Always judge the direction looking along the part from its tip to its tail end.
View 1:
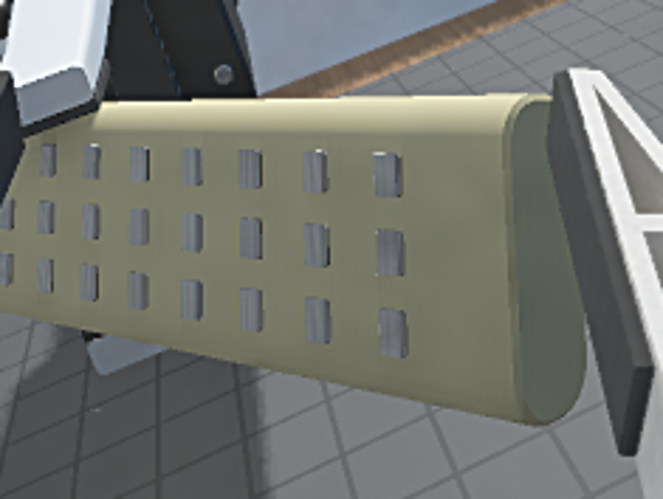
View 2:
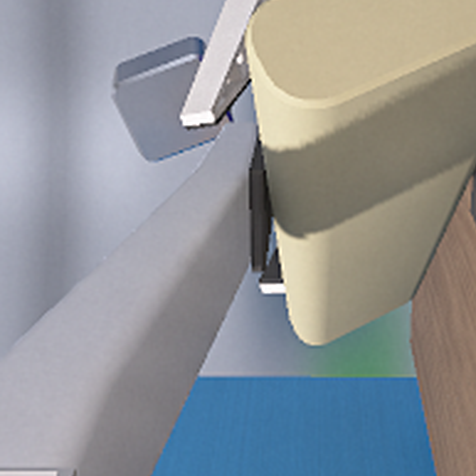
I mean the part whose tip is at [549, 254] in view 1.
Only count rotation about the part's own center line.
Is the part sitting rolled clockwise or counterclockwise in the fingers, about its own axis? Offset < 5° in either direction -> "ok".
Clockwise
